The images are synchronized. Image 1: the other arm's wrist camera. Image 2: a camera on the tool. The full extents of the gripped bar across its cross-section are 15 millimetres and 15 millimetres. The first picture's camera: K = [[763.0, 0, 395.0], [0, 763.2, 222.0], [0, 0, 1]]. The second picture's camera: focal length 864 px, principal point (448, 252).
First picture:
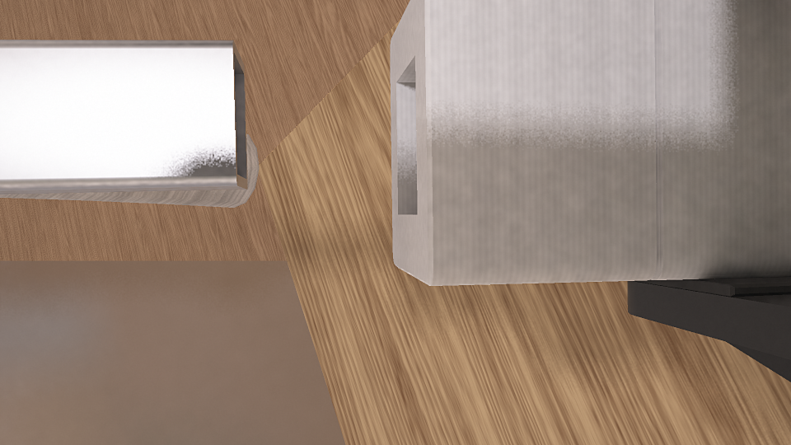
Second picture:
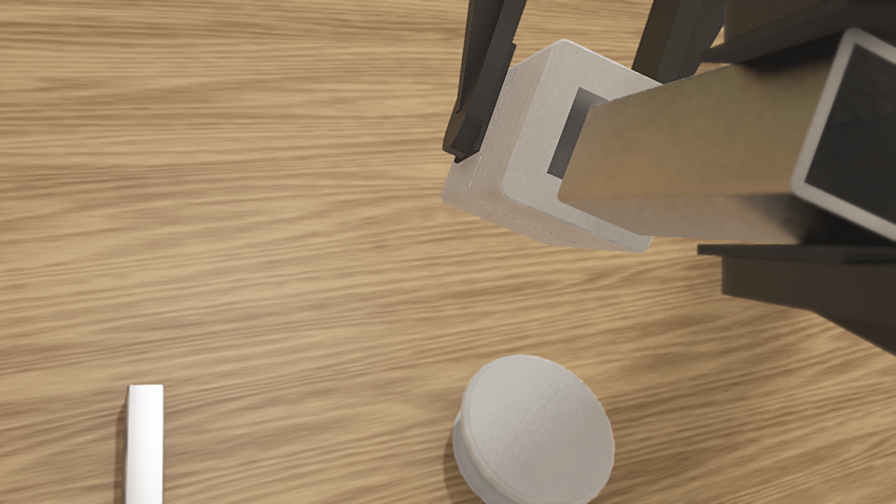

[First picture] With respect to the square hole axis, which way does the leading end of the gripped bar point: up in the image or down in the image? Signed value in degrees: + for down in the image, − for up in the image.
-1
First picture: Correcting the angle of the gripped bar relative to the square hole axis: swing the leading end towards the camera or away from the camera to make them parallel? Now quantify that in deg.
0°
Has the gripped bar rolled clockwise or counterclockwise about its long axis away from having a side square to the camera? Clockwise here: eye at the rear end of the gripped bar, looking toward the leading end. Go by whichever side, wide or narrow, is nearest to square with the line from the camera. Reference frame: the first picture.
Counterclockwise
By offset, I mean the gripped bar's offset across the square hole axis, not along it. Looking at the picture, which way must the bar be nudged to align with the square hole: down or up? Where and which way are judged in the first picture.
Down
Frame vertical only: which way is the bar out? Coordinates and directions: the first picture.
Toward the top
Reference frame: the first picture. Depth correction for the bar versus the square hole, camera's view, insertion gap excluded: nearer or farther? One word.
nearer
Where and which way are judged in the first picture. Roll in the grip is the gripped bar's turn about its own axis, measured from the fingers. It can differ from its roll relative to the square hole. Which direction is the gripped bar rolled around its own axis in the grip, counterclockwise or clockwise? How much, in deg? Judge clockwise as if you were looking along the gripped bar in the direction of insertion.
21° clockwise
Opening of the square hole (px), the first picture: (405, 142)
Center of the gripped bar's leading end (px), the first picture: (240, 120)
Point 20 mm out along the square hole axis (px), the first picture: (213, 143)
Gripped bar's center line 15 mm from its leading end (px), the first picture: (101, 121)
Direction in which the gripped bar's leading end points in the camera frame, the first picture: [0.99, -0.03, 0.11]
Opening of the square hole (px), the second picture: (603, 147)
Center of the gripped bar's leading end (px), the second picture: (618, 170)
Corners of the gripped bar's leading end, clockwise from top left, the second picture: (591, 102), (679, 143), (644, 237), (555, 199)
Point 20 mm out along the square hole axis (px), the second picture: (659, 136)
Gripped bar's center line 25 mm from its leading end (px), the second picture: (709, 160)
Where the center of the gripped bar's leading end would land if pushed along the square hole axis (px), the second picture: (573, 176)
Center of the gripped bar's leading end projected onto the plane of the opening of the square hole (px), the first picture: (398, 120)
